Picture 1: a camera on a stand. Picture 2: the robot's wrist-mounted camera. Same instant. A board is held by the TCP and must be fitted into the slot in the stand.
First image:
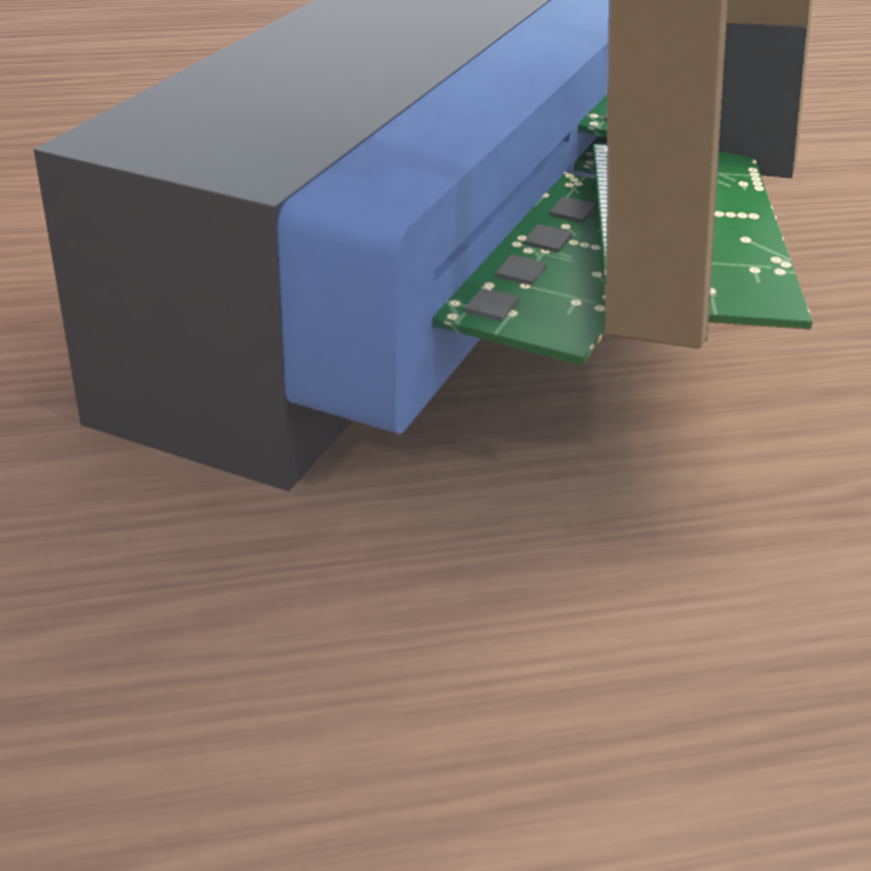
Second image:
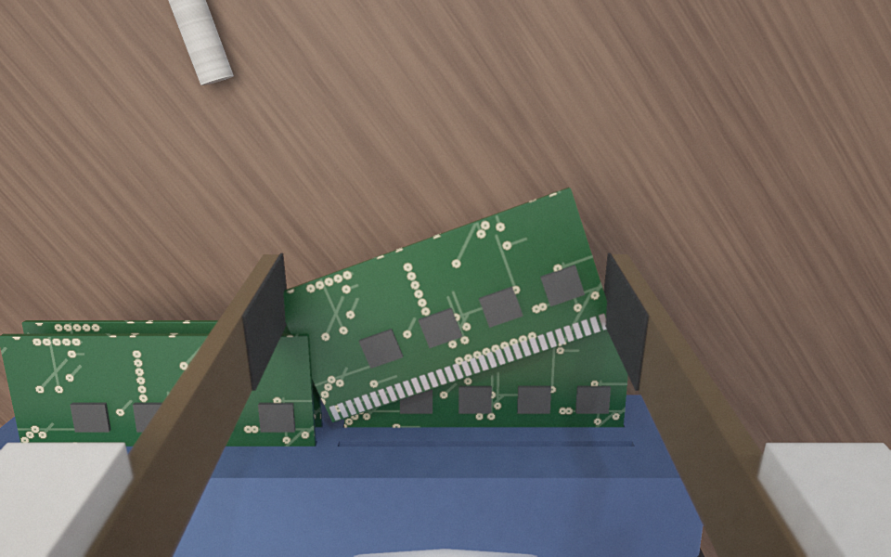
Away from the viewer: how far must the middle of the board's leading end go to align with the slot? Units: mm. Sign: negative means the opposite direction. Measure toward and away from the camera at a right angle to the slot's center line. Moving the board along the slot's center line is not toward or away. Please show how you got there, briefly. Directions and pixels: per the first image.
The first image: leading end at (599, 219), slot at (509, 199)
The second image: leading end at (470, 374), slot at (485, 443)
Let g be the gap along the axis, d the offset away from the first image's camera, and s the offset downward in the first image
s ≈ 0.0 mm
In the first image it looks 17.0 mm out along the axis: 0.95 g + 0.31 d = 17.0
In the second image it looks -3.7 mm across the axis (right is positive): -0.93 d + 0.38 s = -3.7
Solving: g = 16.6 mm, d = 4.0 mm
Final answer: -4.0

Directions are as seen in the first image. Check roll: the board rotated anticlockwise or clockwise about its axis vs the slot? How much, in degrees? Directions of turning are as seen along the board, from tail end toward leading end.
0 deg

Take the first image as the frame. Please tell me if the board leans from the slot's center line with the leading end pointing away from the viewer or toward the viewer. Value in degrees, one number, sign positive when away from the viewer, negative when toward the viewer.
-19

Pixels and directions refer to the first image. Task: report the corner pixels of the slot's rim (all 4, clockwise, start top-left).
(569, 132), (568, 143), (434, 282), (435, 270)

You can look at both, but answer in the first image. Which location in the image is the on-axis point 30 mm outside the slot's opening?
(666, 234)

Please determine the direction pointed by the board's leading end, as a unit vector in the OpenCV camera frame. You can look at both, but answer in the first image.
[-1.00, -0.07, 0.03]

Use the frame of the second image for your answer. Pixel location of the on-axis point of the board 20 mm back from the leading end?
(439, 296)

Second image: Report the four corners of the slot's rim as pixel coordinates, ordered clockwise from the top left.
(341, 441), (629, 441), (632, 446), (340, 446)

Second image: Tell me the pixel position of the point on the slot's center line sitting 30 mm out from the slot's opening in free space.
(488, 321)

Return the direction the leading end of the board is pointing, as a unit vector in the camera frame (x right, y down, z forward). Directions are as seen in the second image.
[0.35, 0.90, 0.27]

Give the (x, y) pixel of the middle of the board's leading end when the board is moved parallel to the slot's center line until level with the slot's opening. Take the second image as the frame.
(469, 439)

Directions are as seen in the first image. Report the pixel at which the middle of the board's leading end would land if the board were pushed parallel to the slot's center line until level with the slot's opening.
(515, 201)

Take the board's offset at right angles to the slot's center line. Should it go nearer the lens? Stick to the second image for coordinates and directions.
Yes

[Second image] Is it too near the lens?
No
